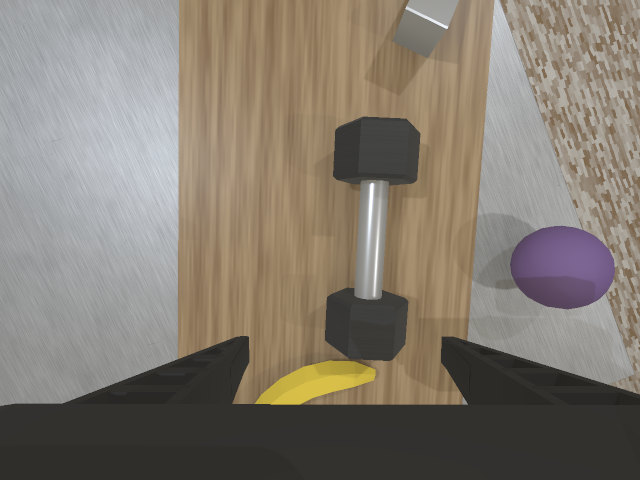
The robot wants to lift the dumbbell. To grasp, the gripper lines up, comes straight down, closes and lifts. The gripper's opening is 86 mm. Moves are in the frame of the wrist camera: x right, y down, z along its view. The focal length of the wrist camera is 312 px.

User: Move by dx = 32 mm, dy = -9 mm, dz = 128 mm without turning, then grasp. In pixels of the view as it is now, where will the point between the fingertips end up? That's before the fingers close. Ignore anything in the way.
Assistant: (370, 286)

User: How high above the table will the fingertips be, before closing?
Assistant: 39 mm

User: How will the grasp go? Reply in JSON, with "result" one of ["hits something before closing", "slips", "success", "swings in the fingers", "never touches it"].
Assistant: {"result": "slips"}
